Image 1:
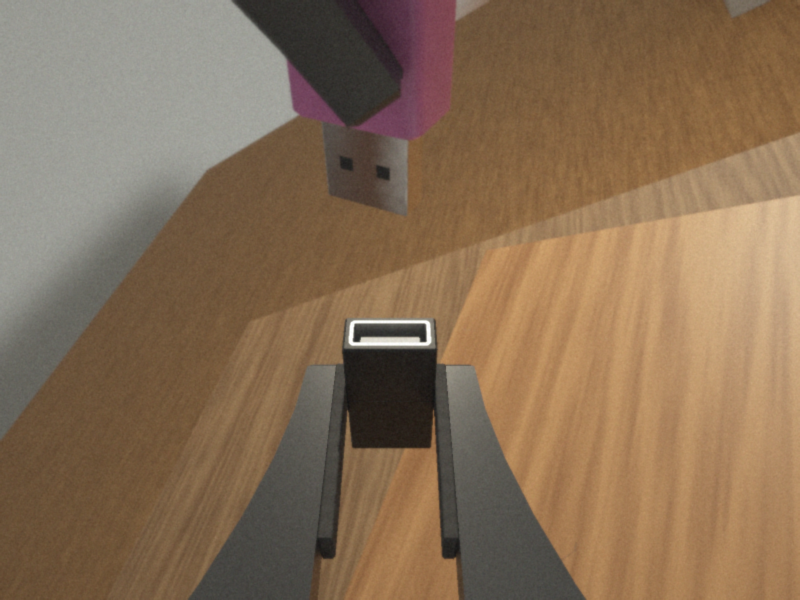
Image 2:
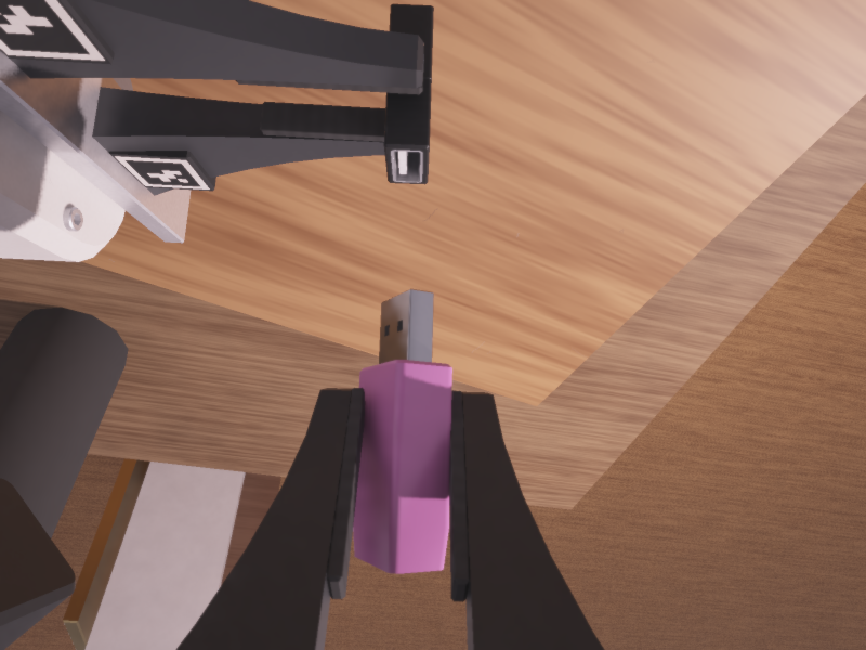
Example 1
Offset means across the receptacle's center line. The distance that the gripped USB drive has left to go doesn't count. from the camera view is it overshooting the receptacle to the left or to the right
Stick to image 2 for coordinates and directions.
to the right
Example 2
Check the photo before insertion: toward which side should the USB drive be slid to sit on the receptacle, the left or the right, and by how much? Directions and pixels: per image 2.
The left, 0.7 mm
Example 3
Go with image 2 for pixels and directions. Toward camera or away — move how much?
1.8 mm away from the camera.
